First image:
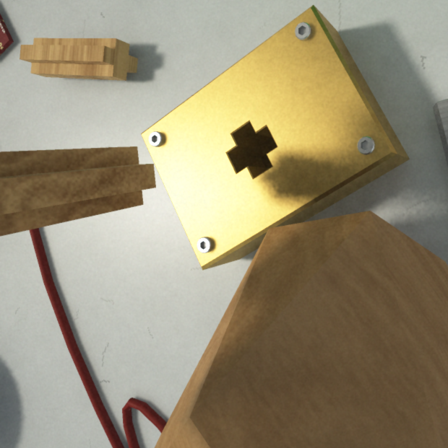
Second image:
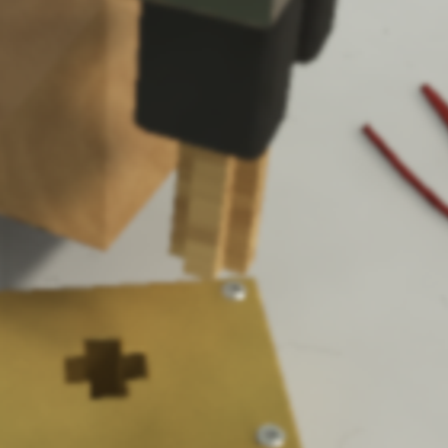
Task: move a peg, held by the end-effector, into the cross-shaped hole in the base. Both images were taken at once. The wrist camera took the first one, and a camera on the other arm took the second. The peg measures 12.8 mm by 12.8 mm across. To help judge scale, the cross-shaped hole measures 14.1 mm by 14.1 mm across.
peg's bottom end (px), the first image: (130, 175)
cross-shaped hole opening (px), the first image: (251, 149)
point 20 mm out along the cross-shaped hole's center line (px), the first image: (199, 140)
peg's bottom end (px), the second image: (211, 257)
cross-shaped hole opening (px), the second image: (105, 366)
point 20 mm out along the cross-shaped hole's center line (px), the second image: (107, 281)
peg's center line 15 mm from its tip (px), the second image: (221, 174)
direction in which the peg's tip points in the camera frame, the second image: [0.00, 0.86, 0.51]
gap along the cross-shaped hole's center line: 24.1 mm
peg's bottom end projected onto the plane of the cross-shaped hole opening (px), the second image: (200, 361)
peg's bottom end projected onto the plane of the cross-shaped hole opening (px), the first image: (205, 178)

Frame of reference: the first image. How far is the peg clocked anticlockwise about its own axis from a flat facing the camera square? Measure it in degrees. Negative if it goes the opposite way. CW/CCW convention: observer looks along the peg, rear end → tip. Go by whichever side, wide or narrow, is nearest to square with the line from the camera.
-6

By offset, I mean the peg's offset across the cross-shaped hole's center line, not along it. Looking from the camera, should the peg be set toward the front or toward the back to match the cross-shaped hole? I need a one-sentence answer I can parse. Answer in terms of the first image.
It should be set toward the front.

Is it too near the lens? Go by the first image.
No

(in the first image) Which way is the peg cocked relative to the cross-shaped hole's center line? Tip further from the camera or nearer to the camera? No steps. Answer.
further

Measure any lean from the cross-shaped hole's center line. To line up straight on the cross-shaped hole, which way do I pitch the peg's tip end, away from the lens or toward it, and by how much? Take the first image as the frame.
Toward the lens, 2°

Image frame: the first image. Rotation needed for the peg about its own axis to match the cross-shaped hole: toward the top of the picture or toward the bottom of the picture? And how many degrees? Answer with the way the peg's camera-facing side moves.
up, 30 degrees

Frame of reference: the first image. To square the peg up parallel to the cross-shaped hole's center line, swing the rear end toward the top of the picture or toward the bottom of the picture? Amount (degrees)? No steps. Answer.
up, 8 degrees

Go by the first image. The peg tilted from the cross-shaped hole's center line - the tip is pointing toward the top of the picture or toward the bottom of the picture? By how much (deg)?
up, 8 degrees

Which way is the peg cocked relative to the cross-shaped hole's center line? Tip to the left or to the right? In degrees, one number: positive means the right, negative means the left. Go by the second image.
-2

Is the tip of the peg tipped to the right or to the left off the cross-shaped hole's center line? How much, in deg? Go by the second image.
left, 2 degrees

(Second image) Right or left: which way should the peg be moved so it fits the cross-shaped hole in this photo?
left

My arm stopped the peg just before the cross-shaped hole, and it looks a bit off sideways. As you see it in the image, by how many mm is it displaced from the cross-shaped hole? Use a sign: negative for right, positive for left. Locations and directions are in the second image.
-16.2 mm

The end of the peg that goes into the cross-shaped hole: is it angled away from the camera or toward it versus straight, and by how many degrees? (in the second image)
Toward the camera, 8°

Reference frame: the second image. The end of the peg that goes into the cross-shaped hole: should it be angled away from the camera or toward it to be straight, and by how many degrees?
Away from the camera, 8°
